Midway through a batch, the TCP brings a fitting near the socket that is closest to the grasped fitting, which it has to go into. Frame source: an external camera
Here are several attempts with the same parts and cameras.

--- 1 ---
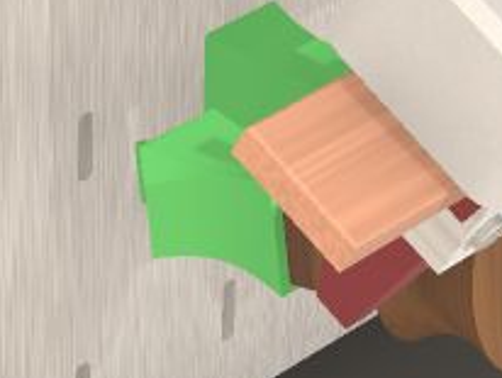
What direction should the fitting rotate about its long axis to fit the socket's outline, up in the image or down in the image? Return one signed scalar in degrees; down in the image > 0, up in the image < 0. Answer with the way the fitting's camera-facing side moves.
0
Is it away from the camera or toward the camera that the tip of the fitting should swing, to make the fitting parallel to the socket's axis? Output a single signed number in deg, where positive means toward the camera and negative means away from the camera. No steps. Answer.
7
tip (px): [141, 171]
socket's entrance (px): [85, 146]

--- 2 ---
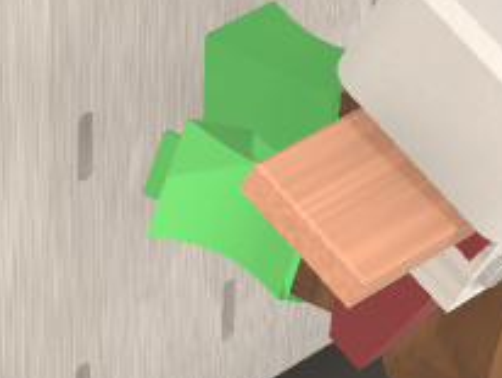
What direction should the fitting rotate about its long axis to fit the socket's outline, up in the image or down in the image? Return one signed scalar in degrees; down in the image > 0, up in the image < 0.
28
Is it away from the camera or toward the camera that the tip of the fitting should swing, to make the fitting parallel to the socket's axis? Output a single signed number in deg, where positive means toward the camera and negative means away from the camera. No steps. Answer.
1
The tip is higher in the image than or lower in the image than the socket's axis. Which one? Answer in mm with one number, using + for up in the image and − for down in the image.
3
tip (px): [156, 161]
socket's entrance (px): [85, 146]

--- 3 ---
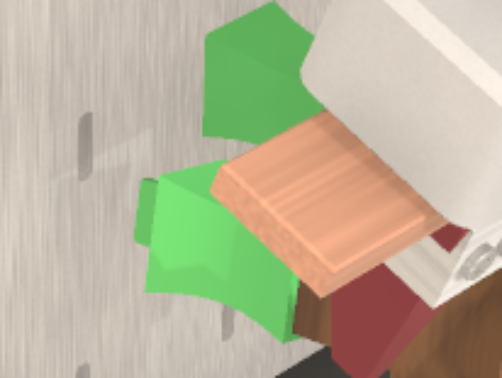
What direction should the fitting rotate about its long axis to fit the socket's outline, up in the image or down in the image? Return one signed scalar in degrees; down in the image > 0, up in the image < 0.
14
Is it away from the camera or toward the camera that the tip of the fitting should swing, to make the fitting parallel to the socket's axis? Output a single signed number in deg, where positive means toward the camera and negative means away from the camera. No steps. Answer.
0
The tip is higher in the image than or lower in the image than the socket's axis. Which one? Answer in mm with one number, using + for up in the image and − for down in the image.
-5
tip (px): [140, 209]
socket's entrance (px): [85, 146]
